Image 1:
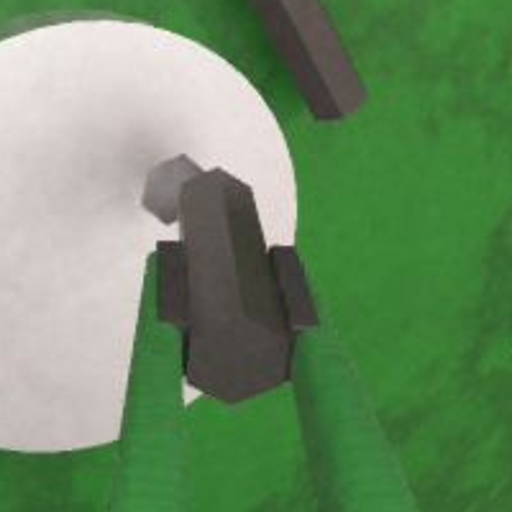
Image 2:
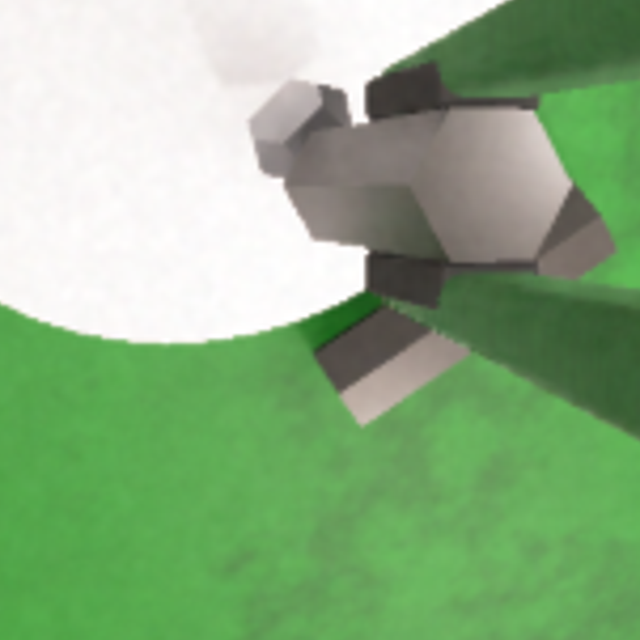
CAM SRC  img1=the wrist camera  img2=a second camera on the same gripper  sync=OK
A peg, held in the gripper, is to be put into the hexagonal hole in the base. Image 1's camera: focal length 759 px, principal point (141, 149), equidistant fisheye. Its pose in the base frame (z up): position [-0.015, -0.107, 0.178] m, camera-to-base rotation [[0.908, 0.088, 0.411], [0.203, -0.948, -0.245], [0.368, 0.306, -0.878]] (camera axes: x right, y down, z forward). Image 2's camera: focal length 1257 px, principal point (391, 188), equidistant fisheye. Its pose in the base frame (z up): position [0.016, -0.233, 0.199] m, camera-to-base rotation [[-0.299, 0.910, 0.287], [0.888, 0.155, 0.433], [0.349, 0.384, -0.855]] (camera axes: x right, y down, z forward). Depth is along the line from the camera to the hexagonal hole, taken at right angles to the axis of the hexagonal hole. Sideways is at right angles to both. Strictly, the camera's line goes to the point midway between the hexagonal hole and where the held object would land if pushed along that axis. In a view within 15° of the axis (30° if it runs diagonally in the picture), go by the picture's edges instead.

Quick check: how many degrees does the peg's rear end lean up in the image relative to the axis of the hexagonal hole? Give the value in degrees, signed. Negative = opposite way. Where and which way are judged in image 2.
23
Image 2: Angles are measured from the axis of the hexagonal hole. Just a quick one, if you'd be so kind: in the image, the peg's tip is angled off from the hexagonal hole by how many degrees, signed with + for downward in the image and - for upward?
+23°
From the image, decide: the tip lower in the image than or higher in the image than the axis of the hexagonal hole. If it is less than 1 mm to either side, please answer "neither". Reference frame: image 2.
Lower
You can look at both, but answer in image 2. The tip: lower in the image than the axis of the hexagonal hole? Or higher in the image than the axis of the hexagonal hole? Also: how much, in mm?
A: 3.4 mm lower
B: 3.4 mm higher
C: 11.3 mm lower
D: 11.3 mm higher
A
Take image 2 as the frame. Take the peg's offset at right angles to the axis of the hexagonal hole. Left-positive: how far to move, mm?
1.5 mm
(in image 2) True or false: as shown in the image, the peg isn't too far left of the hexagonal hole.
True
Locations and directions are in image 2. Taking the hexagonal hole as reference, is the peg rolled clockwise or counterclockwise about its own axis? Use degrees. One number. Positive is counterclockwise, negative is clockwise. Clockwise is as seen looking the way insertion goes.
11
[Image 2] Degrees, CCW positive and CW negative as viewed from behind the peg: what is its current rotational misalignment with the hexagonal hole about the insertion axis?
11°
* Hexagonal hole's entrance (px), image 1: (175, 190)
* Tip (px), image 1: (214, 203)
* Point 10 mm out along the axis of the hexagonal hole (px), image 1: (192, 205)
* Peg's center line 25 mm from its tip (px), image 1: (222, 258)
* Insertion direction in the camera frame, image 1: [-0.37, -0.31, 0.88]
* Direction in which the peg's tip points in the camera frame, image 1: [0.02, -0.38, 0.92]
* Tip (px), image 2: (341, 186)
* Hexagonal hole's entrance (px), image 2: (303, 132)
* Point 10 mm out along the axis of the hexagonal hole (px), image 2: (322, 154)
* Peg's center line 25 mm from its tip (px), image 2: (393, 185)
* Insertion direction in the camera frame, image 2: [-0.35, -0.38, 0.85]
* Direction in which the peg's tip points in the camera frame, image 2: [-0.31, 0.00, 0.95]
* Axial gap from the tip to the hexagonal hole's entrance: 14.9 mm
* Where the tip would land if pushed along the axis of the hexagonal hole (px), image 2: (312, 150)
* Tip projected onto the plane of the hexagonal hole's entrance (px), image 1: (187, 181)
